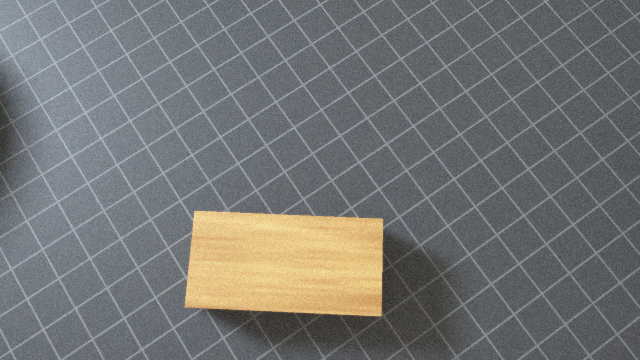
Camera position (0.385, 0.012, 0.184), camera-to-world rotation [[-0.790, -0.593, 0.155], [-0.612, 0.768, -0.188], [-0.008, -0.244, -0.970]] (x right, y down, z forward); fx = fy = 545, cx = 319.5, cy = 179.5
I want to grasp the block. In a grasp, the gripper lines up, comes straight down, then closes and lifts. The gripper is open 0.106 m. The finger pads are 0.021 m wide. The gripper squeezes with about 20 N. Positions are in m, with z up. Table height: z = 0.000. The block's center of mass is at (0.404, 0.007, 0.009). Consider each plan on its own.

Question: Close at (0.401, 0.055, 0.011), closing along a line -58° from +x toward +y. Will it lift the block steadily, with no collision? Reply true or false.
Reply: false

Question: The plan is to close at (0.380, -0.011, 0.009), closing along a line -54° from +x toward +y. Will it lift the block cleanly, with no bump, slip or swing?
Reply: Yes

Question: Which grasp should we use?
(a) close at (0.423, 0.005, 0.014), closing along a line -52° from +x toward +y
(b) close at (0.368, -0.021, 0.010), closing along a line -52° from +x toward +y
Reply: (a)

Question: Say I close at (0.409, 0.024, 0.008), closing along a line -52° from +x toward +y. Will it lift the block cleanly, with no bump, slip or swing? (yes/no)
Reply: yes

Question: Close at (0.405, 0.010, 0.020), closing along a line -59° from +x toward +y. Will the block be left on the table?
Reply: Yes
